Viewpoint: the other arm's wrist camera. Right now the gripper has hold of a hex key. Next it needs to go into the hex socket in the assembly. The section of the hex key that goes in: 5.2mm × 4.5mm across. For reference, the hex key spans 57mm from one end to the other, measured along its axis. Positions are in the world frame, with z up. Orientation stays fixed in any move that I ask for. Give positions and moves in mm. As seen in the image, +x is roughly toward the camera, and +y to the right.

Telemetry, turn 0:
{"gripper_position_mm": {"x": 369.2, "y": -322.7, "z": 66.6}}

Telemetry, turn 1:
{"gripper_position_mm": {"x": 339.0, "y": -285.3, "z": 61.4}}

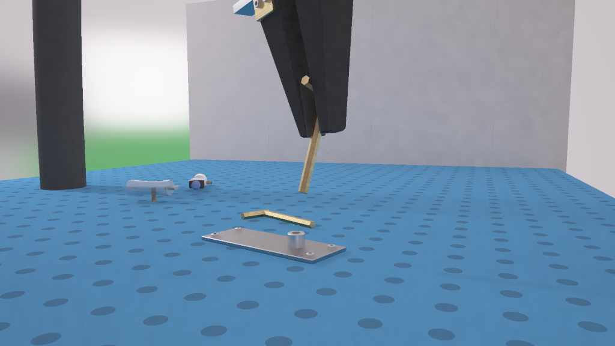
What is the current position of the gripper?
{"x": 339.0, "y": -285.3, "z": 61.4}

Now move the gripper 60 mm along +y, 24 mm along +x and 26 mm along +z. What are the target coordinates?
{"x": 363.0, "y": -225.3, "z": 87.4}
